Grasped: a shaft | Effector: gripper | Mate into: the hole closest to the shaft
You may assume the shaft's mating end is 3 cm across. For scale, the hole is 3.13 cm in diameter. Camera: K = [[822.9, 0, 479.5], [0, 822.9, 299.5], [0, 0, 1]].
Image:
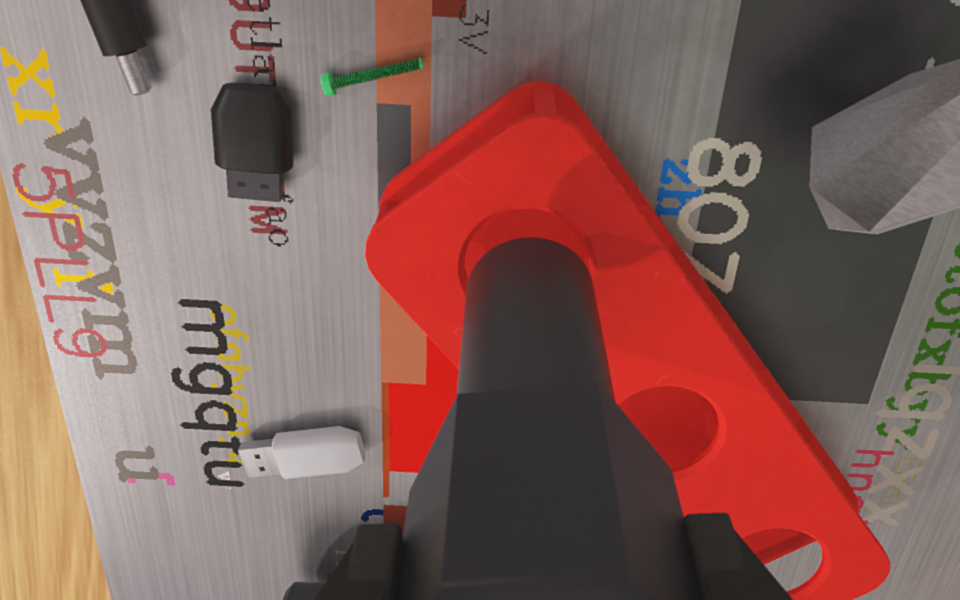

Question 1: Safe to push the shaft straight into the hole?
Yes. It's lined up and straight, so guide it straight in.
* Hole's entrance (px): x=527, y=269
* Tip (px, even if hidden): x=529, y=291
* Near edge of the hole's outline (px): x=524, y=211
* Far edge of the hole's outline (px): x=529, y=322
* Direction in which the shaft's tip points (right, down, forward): [0.03, -0.50, 0.87]
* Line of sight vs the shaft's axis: 29 degrees
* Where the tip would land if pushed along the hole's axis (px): x=528, y=269
